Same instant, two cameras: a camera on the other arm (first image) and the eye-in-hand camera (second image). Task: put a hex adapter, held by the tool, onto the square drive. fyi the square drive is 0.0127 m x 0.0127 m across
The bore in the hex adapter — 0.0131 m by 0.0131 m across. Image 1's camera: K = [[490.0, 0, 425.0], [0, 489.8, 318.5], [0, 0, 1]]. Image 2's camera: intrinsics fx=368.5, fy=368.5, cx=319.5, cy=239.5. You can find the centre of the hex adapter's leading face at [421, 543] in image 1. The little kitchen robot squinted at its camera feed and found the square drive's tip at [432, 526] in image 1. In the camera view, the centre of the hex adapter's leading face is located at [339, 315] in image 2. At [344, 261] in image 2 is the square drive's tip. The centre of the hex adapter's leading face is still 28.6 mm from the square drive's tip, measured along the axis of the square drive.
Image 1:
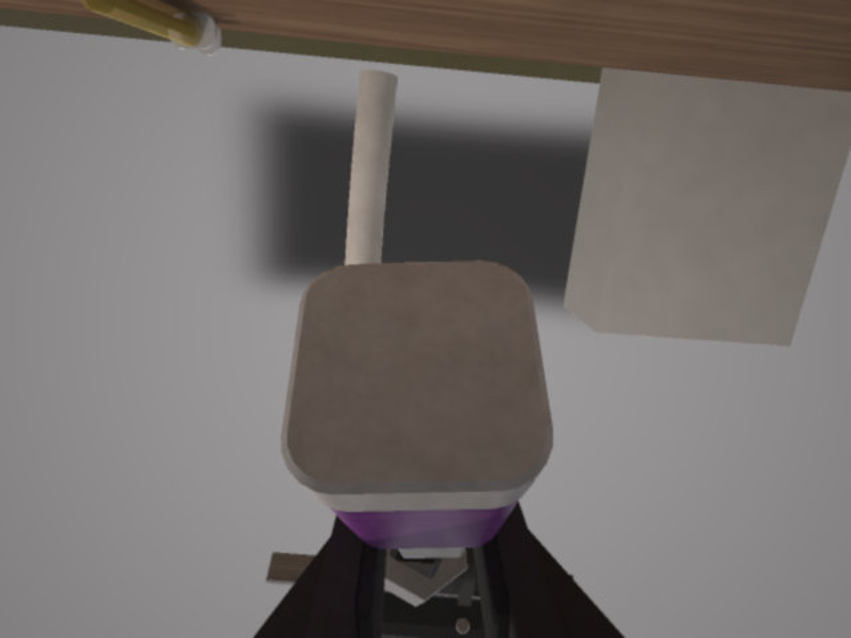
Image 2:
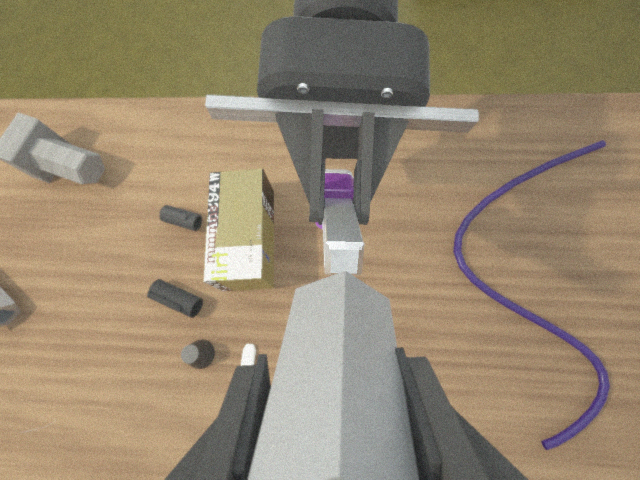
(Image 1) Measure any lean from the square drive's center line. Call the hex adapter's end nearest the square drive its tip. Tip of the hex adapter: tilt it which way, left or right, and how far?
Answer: 5.0° to the left

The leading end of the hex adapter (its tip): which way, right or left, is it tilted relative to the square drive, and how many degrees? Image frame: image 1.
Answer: Right, 5.0°

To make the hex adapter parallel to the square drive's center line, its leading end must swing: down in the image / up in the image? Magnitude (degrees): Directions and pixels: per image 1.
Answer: down, 0.3°

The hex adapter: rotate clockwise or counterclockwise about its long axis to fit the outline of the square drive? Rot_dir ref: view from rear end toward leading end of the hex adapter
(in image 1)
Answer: clockwise

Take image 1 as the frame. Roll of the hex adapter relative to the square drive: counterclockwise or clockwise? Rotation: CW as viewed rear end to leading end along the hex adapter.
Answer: counterclockwise
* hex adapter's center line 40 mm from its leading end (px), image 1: [414, 559]
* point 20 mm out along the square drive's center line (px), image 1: [433, 538]
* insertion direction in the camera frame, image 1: [-0.03, -0.52, -0.85]
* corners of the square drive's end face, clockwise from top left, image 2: [329, 247], [361, 247], [359, 275], [327, 275]
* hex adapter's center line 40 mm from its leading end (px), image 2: [332, 466]
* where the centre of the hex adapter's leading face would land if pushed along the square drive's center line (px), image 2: [334, 261]
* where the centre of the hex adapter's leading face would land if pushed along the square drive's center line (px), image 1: [416, 526]
